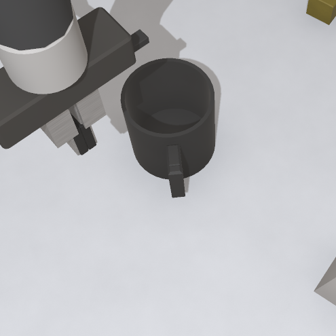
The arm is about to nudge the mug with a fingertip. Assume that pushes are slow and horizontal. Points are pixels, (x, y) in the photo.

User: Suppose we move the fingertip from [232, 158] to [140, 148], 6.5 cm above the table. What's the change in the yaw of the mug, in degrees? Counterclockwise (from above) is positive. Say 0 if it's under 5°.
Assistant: -32
